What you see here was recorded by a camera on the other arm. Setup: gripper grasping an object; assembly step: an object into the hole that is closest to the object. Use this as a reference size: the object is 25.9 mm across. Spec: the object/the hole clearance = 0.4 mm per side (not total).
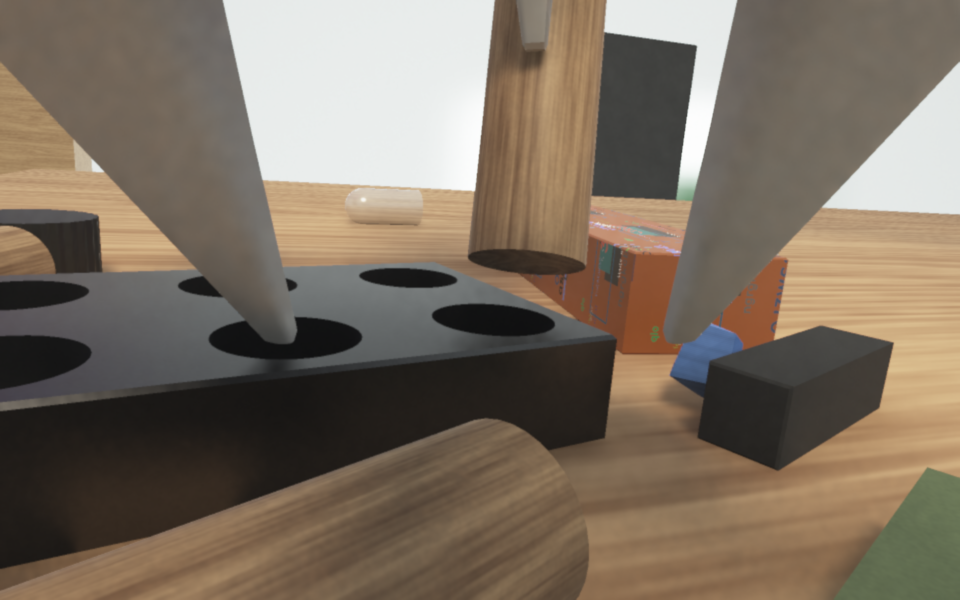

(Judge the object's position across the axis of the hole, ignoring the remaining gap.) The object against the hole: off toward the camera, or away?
away
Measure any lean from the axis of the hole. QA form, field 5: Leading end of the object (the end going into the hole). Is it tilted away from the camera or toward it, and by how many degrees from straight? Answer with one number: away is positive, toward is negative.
-21°
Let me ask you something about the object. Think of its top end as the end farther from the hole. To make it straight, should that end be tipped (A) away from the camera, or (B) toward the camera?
B
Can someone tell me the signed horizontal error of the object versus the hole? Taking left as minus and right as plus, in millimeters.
+6.1 mm
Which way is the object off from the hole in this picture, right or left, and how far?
Right, 6.1 mm
